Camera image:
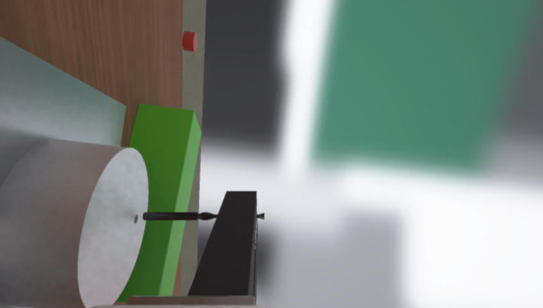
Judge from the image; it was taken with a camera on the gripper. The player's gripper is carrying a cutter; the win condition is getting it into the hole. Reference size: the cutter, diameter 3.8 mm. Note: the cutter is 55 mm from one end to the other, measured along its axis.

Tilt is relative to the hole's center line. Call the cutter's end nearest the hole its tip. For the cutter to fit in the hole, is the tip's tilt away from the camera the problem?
Yes
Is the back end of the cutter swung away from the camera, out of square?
No
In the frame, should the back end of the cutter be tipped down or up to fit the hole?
down
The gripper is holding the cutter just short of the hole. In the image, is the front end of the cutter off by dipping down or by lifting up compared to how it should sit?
down
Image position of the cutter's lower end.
[143, 216]
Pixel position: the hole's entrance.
[136, 219]
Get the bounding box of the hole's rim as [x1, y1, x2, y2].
[134, 214, 137, 224]
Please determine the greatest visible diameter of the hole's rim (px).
10
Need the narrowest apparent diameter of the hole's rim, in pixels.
3
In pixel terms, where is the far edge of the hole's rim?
[137, 219]
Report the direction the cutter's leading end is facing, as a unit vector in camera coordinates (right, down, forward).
[-1.00, 0.00, 0.00]
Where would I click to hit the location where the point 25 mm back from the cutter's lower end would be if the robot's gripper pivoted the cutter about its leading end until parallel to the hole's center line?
[199, 222]
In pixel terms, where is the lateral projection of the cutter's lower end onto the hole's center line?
[142, 219]
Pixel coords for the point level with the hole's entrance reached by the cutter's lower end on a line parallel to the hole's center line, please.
[137, 215]
